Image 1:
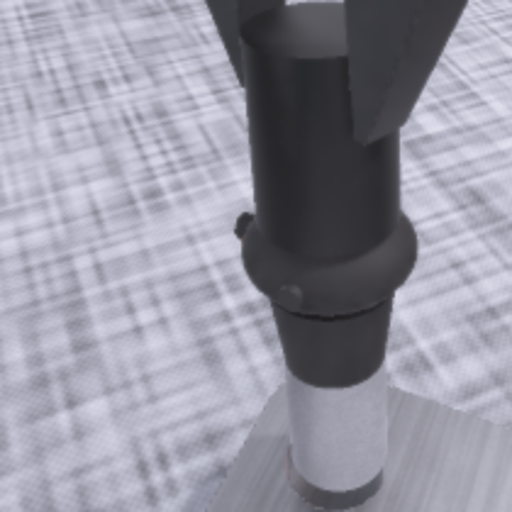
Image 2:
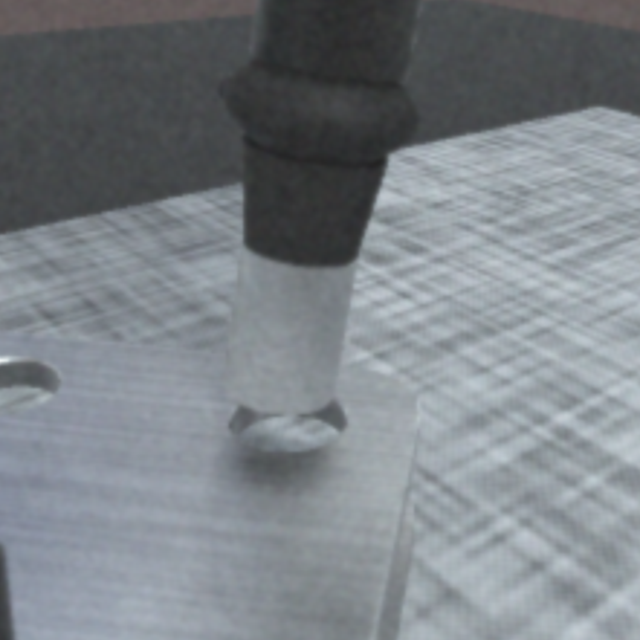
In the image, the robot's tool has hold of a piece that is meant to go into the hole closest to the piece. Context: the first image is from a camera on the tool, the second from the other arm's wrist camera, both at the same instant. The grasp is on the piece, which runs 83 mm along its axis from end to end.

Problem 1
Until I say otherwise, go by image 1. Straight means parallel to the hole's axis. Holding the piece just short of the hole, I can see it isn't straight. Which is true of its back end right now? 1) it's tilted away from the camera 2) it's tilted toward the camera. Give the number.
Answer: 1

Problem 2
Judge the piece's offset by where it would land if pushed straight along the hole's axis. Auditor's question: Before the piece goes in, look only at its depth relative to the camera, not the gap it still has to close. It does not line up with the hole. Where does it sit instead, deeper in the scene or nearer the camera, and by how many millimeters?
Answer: Nearer the camera, 1.6 mm

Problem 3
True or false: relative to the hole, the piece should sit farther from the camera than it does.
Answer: True

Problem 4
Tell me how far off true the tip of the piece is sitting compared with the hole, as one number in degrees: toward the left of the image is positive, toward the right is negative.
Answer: -3°

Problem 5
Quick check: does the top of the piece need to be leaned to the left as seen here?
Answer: No.
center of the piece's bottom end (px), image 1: (339, 452)
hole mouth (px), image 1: (335, 462)
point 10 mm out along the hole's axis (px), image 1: (336, 429)
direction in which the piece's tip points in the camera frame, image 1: [0.03, 0.92, 0.38]
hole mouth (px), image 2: (288, 417)
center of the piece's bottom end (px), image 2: (278, 388)
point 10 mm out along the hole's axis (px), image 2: (288, 361)
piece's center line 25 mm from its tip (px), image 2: (302, 236)
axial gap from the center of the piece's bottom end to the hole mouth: 5.6 mm
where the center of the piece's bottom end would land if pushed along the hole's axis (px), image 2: (278, 420)
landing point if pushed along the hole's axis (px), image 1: (339, 470)
